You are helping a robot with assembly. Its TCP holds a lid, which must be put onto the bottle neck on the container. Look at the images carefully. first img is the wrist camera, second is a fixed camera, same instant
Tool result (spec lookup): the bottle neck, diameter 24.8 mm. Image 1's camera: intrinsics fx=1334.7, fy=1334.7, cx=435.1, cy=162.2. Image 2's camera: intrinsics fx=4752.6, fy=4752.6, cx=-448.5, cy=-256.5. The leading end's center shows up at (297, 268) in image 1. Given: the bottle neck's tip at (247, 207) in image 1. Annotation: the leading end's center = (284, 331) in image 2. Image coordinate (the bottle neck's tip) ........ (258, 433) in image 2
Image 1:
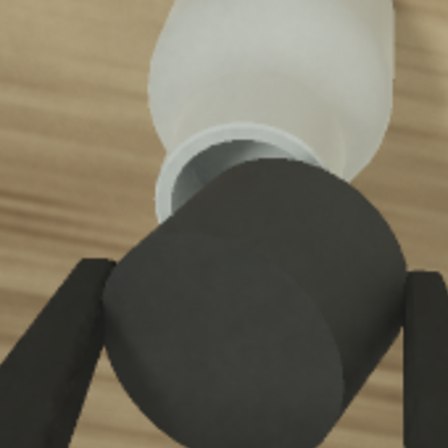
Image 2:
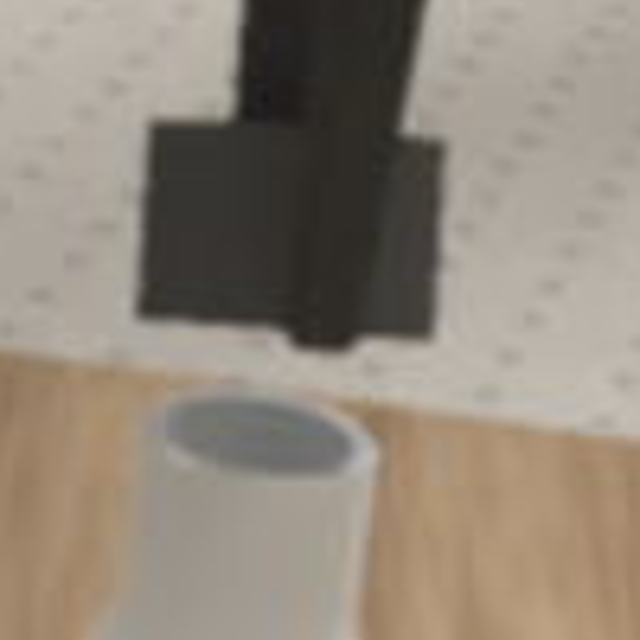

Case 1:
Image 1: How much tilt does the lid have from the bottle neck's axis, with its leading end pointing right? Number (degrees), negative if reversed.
+21
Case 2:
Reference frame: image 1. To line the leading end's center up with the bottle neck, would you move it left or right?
Left
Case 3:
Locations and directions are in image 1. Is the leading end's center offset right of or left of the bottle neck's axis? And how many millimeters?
Right, 8 mm
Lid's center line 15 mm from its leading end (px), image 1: (241, 329)
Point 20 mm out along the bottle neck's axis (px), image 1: (230, 286)
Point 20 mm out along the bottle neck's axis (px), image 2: (282, 254)
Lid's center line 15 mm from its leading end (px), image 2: (293, 184)
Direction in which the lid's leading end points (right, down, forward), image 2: [-0.08, 0.99, -0.11]
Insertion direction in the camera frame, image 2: [-0.09, 0.96, 0.26]
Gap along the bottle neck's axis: 14 mm
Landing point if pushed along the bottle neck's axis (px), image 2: (266, 462)
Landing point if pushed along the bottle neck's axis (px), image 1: (304, 212)
